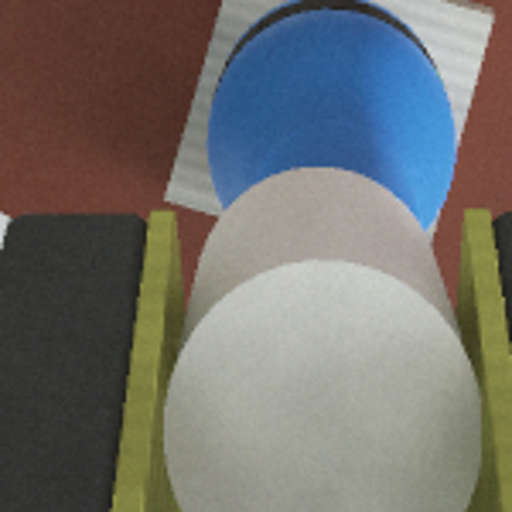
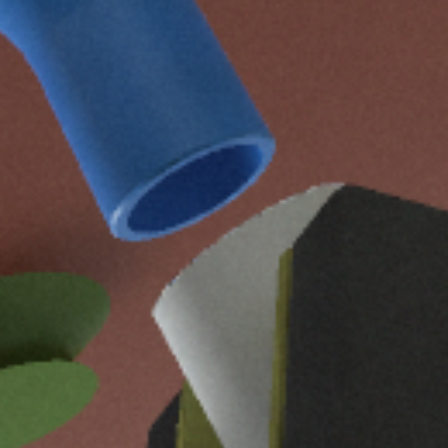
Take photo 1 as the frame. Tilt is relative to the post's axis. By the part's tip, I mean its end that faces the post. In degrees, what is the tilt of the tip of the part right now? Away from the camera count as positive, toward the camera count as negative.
+3°

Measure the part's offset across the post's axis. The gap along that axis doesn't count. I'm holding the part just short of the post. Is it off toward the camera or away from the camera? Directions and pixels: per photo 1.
It's off toward the camera.

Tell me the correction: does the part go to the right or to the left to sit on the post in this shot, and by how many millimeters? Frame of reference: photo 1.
To the right, 2 millimeters

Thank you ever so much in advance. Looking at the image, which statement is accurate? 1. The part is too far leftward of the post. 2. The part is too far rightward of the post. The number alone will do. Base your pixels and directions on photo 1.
1

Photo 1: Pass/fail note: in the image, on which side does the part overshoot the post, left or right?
Left
